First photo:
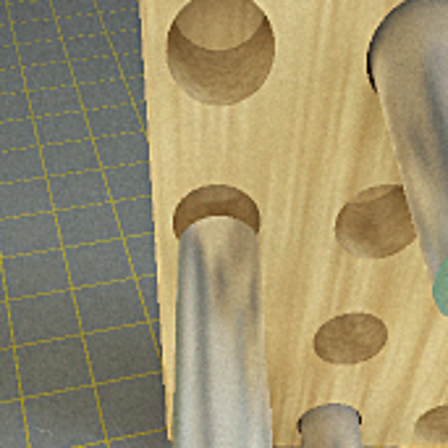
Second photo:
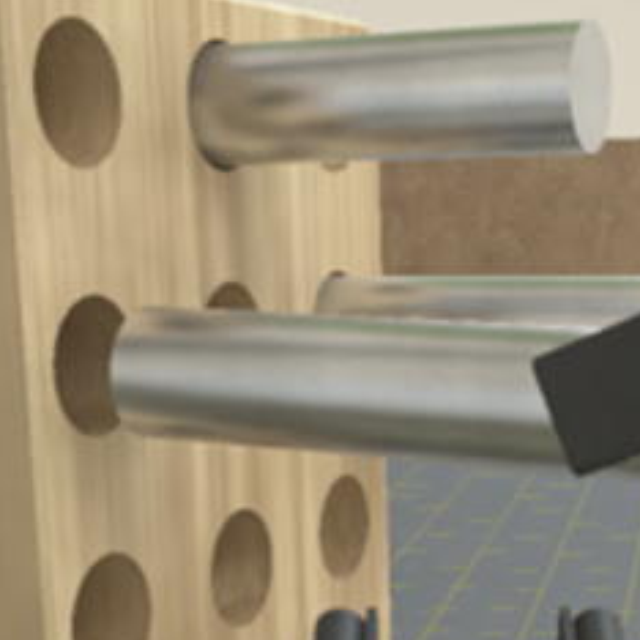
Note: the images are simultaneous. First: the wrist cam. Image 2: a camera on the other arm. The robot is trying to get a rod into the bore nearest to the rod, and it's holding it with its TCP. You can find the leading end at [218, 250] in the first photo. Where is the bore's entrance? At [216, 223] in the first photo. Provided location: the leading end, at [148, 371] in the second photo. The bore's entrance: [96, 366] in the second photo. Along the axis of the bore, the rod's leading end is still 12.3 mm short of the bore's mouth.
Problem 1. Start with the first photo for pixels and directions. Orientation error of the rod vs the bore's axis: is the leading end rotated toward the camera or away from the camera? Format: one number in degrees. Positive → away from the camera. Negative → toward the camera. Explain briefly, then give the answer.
If it were straight, the rod would be seen about 39° from end-on
It's seen about 41° from end-on
Its rear end leans 41 - 39 = 2° away from the camera, so its leading end points toward the camera
Answer: -2
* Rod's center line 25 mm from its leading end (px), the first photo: [219, 307]
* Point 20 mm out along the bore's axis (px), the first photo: [217, 264]
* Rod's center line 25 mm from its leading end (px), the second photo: [255, 379]
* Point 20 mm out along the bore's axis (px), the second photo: [179, 368]
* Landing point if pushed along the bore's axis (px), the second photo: [98, 370]
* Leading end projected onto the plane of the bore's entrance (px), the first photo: [217, 226]
